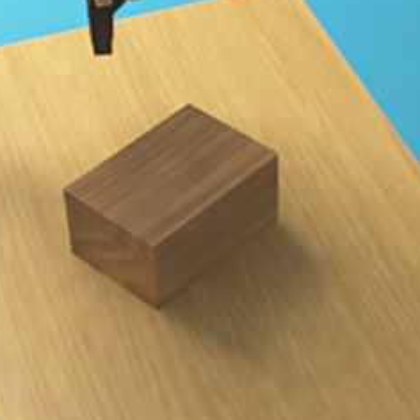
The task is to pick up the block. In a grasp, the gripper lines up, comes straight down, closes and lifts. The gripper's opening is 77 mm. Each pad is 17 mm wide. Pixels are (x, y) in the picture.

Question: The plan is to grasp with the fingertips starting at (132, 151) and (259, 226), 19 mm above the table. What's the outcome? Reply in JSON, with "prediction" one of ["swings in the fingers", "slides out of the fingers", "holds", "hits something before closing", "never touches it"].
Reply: {"prediction": "holds"}
